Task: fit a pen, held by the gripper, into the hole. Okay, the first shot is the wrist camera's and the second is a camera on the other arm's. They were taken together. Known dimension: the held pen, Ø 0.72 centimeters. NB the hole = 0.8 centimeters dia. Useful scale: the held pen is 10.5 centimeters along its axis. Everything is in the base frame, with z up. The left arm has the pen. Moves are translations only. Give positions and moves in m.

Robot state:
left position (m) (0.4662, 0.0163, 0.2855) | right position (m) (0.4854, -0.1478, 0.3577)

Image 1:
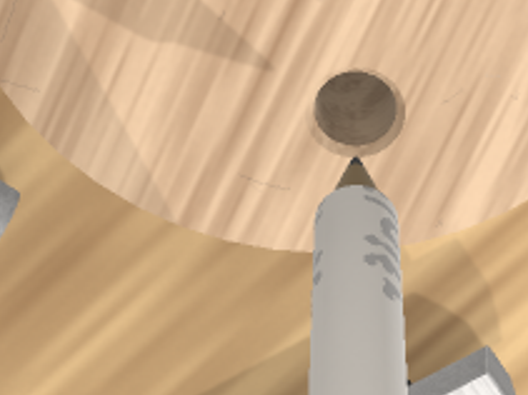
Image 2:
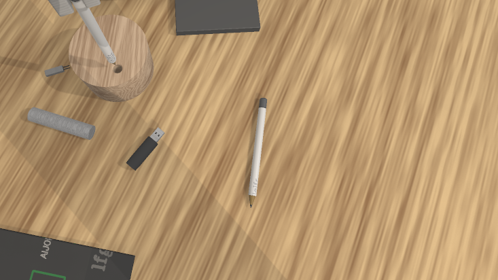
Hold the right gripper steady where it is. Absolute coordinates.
(0.4854, -0.1478, 0.3577)
